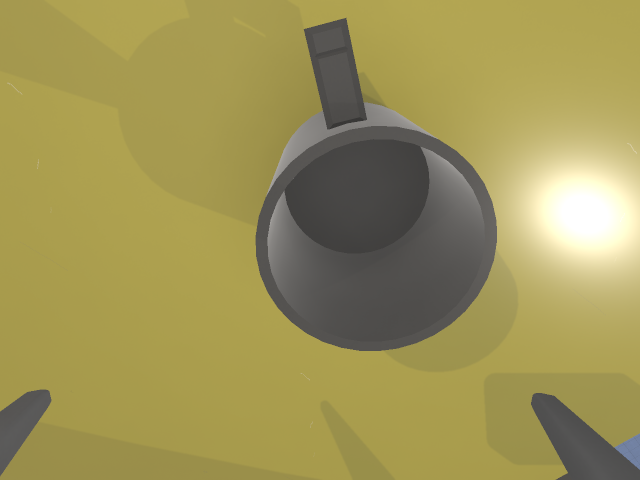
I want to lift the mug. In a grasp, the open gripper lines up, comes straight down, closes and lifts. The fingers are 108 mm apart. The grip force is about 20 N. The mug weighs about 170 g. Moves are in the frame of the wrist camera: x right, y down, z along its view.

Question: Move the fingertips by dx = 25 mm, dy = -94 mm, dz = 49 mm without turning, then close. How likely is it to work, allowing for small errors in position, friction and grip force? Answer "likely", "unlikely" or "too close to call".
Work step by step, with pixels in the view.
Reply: Open fingertips: [211, 59] and [541, 63]
Their height above the table: 40 mm
Way in: clear.
The fingers overlap it by 25 mm from their tips.
Width at the pads: 11 mm
Once gripped, the pads press on it head-on.
Weight: about 170 g
Center of mass: [359, 190], 47 mm horizontally from the middle of where it's gripped
The pads can hold that.
Answer: likely
